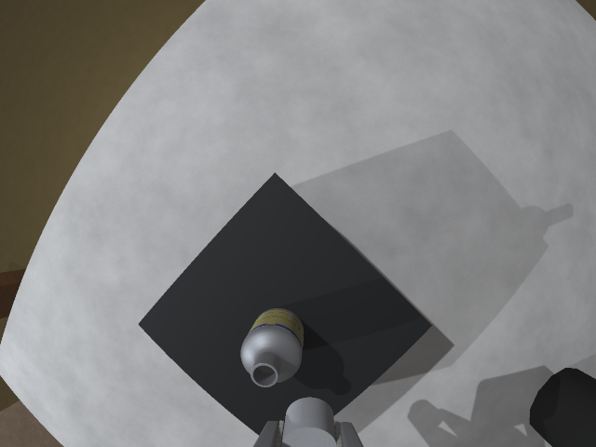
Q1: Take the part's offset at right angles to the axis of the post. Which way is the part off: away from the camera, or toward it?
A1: away
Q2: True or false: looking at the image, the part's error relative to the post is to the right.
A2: True
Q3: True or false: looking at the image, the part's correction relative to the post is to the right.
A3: False
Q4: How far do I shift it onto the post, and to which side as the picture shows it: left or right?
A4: 19.1 mm to the left
